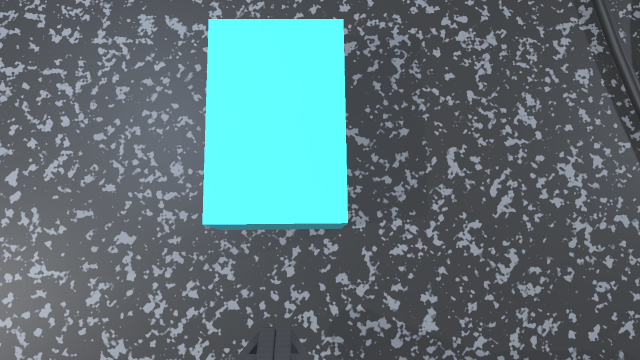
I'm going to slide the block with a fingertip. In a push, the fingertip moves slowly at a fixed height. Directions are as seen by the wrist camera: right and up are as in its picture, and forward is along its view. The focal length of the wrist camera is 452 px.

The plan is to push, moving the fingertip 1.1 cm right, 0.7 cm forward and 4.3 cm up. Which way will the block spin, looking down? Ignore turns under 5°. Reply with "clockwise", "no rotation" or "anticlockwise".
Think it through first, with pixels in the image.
The push goes from (276, 337) to (312, 202).
In the image, it goes mostly up.
The center of mass is at (279, 130). Projected to the push's height, it's at (277, 123).
The push's line passes right of the center of mass.
Pushing up, right of the center of mass, turns it counterclockwise.
Answer: anticlockwise

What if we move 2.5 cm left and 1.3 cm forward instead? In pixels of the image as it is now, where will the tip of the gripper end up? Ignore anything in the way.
(206, 325)

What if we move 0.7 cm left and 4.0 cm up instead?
(254, 212)

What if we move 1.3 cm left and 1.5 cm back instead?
(226, 356)
